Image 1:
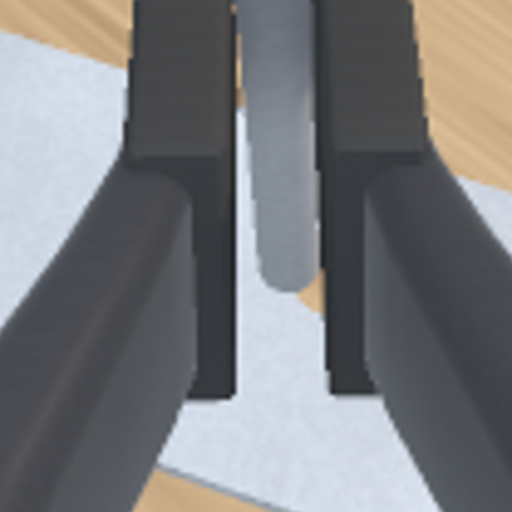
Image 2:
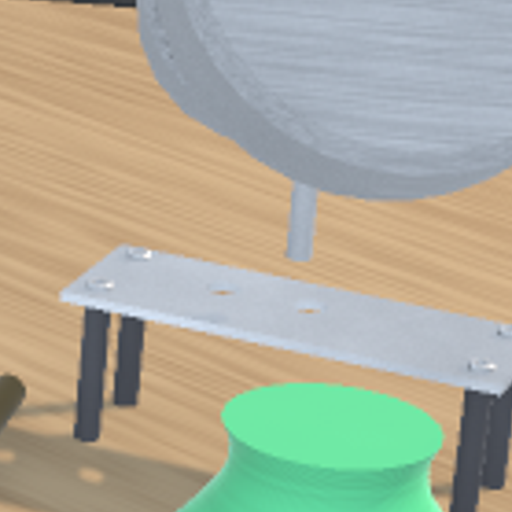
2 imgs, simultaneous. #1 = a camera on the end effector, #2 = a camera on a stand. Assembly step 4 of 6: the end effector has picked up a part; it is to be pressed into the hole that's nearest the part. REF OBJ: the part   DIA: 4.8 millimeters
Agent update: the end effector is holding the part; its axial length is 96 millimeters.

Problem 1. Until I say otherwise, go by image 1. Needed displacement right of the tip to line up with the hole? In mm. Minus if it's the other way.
3
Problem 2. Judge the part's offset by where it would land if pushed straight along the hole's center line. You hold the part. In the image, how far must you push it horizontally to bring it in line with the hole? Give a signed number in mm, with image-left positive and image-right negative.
-3 mm
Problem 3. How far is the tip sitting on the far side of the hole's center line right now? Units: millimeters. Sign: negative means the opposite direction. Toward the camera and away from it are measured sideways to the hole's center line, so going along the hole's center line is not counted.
-4
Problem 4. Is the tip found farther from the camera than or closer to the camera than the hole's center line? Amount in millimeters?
Closer, 4 mm
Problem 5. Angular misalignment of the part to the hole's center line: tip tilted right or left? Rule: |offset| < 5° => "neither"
neither
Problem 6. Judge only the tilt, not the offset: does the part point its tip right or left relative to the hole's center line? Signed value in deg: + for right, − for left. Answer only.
1
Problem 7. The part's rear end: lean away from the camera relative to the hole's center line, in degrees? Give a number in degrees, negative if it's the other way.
0
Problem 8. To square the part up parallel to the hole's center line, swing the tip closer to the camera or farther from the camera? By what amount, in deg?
0°
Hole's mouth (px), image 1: (332, 276)
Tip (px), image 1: (288, 263)
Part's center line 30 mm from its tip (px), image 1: (277, 74)
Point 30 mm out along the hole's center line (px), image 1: (333, 101)
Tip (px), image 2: (298, 257)
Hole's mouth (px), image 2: (310, 306)
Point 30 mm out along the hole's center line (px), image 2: (327, 153)
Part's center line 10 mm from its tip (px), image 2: (303, 205)
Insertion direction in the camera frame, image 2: [-0.08, 0.93, 0.35]
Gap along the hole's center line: 11 mm
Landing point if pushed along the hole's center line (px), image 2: (293, 312)
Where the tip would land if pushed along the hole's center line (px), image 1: (290, 319)
